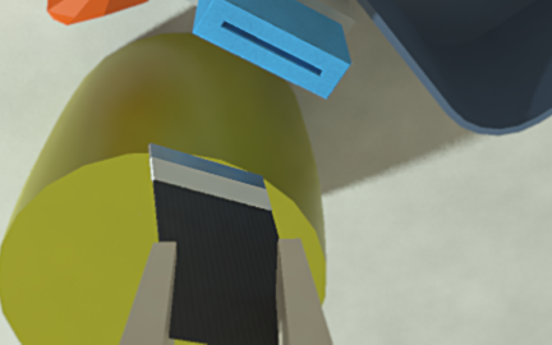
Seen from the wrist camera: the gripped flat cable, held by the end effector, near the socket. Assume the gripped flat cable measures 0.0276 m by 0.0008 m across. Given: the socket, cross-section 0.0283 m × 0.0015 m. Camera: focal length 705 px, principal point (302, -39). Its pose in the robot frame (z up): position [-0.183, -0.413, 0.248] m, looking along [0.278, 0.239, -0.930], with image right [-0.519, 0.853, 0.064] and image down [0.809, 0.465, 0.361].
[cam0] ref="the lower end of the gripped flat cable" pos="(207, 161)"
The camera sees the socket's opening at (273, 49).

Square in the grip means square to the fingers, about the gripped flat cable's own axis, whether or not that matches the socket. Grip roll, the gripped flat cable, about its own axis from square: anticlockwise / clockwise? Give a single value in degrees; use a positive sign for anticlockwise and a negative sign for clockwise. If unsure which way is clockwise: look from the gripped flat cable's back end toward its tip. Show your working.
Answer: Across its tip, its midline runs from (151, 144) to (260, 176)
Square in the fingers, that would run from (143, 170) to (269, 152)
So it's rolled about 30° clockwise
Answer: -30
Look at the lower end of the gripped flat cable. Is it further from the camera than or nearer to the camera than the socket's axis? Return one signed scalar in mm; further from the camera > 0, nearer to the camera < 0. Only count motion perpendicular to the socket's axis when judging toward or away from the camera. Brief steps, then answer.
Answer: Tip at (207, 161), socket at (273, 49)
Gap along the axis ≈ 29.3 mm
Pushed straight in, it lands at (214, 88)
Its miss has a component of 40.6 px further from the camera
Scale that way ≈ 3.52 px/mm
Offset = 40.6 / 3.52 = 11.5 mm
Answer: 11.5
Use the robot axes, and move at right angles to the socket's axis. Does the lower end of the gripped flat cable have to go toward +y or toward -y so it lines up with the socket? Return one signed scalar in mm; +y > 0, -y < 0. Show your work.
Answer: Move to the right ≈ 14.3 mm, along [-0.47, 0.88, 0.00]
Move further from the camera ≈ -11.6 mm, along [0.88, 0.47, 0.00]
y: 14.3 × 0.88 + -11.6 × 0.47 = 7.1 mm
Answer: 7.1
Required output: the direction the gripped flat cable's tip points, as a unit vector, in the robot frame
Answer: [-0.01, -0.23, -0.97]
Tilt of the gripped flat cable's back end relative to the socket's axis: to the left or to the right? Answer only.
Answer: Right
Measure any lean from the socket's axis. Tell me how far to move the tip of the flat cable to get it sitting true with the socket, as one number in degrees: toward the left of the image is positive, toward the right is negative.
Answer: -11°
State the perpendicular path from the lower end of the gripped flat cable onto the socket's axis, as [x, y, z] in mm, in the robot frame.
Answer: [-17.0, 7.2, 0.0]
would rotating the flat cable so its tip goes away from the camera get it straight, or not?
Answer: yes
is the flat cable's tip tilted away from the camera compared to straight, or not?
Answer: no
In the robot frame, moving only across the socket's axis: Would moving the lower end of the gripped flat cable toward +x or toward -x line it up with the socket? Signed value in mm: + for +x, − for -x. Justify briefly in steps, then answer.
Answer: Move to the right ≈ 14.3 mm, along [-0.47, 0.88, 0.00]
Move further from the camera ≈ -11.6 mm, along [0.88, 0.47, 0.00]
x: 14.3 × -0.47 + -11.6 × 0.88 = -16.9 mm
Answer: -16.9
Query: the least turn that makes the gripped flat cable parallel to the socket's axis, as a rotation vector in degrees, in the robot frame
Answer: [13, -1, 0]
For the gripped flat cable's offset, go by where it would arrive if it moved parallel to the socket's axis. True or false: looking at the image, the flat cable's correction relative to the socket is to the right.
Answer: True
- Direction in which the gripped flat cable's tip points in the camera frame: [-0.25, -0.47, 0.85]
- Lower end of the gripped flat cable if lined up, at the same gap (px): (277, 115)
